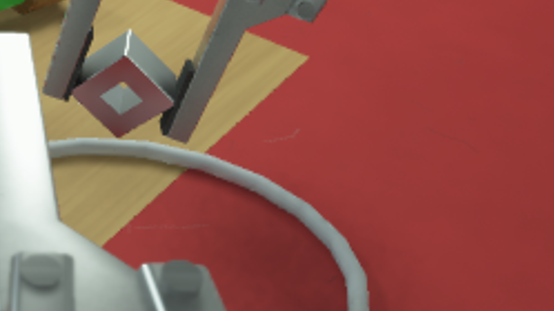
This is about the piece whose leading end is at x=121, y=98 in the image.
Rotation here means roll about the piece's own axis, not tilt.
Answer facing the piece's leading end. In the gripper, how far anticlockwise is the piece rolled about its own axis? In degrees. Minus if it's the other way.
-29
